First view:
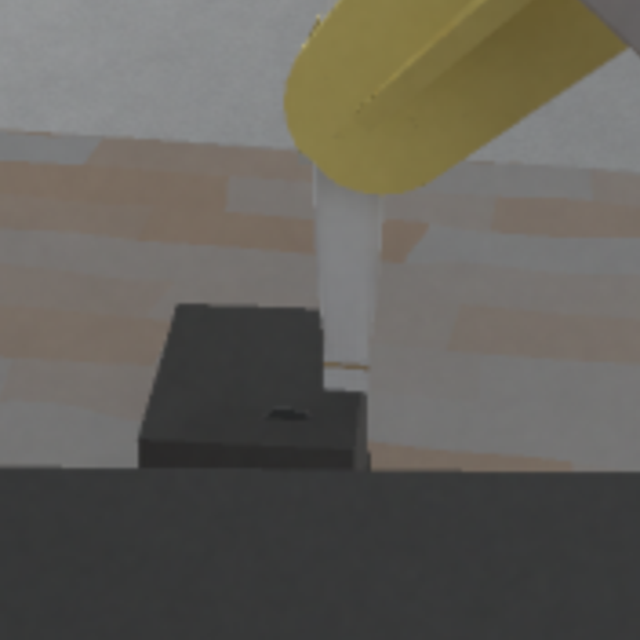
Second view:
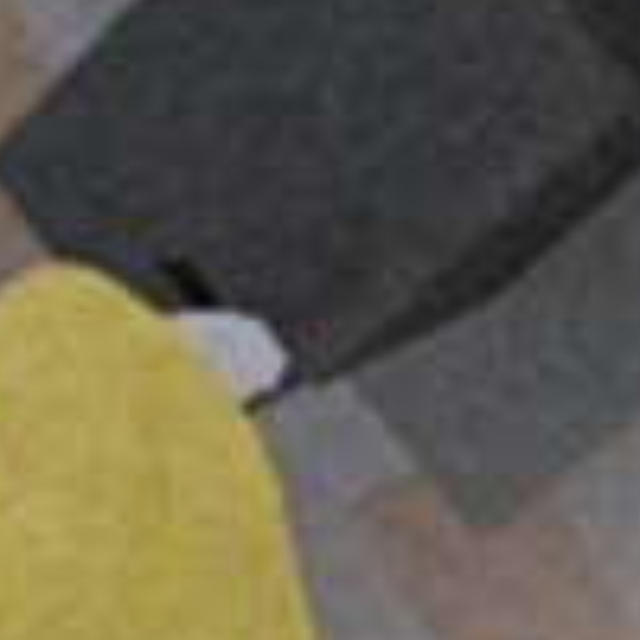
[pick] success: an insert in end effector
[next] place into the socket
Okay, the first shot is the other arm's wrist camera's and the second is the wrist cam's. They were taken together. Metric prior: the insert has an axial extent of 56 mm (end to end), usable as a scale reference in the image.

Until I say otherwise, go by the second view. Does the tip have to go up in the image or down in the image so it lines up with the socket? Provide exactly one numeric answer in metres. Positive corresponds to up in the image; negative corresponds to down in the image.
+0.006

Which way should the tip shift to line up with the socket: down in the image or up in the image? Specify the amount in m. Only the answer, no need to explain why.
Up, 0.006 m

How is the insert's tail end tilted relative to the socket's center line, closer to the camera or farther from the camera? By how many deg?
Closer, 4.3°

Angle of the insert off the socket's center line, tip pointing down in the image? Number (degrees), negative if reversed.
+1.5

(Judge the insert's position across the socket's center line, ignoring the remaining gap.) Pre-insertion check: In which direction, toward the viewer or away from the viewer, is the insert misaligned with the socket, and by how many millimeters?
Toward the viewer, 5 mm

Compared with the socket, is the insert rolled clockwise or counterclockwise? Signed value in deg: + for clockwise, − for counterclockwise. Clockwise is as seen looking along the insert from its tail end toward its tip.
+6.2
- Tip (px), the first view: [347, 387]
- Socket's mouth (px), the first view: [288, 414]
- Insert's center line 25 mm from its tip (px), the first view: [348, 206]
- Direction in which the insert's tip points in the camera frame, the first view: [0.03, 0.95, 0.30]
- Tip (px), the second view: [263, 345]
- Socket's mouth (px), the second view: [190, 286]
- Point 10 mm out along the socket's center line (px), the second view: [129, 307]
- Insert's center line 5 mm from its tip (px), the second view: [238, 354]
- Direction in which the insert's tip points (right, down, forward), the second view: [0.40, -0.12, 0.91]
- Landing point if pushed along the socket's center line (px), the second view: [277, 339]
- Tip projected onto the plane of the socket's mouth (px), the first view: [347, 405]
